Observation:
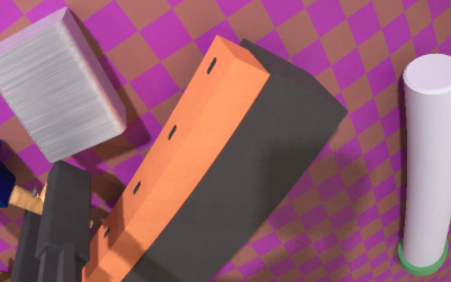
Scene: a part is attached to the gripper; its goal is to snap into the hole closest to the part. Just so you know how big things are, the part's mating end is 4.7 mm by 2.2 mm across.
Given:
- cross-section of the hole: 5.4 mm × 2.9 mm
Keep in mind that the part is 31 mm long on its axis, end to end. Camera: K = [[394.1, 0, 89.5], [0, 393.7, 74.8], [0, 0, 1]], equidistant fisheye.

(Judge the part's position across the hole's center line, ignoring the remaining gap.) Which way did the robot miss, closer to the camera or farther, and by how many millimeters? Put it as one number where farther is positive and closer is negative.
-7.3 mm

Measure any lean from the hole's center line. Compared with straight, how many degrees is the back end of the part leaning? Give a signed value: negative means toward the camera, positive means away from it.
-5°

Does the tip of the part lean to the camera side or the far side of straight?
It leans to the far side, by 5°.

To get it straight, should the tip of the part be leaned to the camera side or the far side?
Lean it 5° to the camera side.

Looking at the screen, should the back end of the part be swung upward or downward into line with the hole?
downward

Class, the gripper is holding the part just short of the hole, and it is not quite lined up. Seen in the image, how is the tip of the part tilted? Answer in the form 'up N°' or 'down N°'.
down 3°
